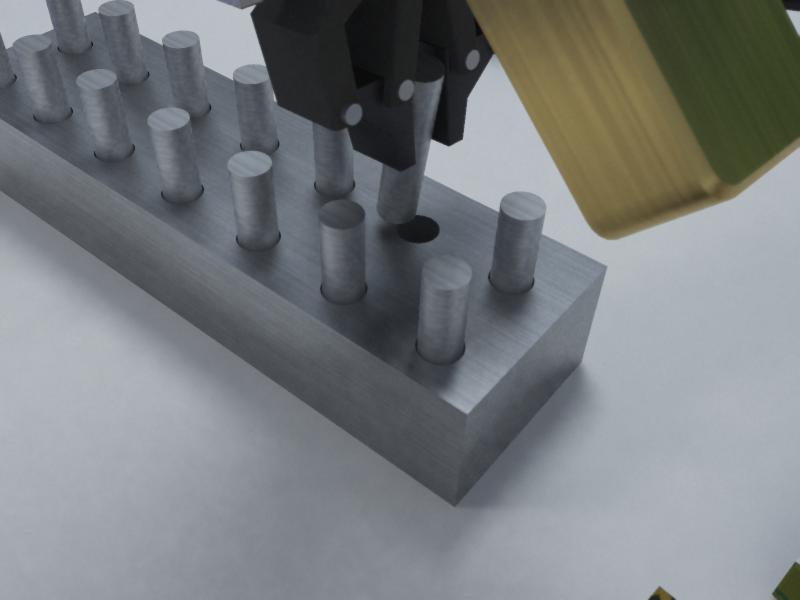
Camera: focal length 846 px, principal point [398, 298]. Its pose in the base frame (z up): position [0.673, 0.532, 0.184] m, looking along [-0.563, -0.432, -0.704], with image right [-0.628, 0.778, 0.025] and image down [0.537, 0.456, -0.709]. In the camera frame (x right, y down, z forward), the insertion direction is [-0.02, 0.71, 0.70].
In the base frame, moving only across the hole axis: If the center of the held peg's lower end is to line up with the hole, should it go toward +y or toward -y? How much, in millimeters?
6.7 mm +y
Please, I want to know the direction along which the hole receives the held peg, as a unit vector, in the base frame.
[0.00, 0.00, -1.00]
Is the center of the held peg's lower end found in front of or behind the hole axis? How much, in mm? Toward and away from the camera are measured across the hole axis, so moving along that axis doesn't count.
3.2 mm behind
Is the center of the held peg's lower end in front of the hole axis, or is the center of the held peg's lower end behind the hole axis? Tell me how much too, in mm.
3.2 mm behind
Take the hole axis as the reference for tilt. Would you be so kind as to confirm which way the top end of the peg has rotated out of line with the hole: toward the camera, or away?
Toward
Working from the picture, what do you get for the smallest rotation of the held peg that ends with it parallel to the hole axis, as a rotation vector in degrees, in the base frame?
[9, -2, 0]
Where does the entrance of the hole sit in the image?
[417, 228]
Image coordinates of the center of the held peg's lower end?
[396, 209]
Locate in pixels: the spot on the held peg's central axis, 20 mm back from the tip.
[406, 153]
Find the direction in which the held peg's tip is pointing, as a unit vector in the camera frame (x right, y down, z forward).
[-0.12, 0.60, 0.79]
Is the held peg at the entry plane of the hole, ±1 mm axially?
no
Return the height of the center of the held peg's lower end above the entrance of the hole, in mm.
3.9
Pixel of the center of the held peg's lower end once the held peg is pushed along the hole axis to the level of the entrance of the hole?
[396, 220]
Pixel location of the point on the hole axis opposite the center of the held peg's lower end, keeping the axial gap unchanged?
[418, 217]
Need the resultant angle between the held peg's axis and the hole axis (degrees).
10
